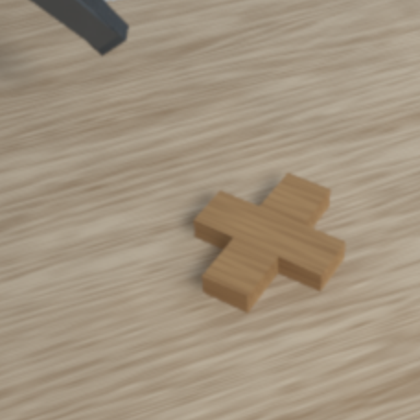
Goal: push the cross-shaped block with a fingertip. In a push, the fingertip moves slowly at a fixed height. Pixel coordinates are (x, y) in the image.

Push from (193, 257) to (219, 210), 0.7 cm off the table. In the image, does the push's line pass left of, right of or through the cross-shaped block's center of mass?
Left of it

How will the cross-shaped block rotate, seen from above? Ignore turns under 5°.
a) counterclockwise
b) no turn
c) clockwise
c
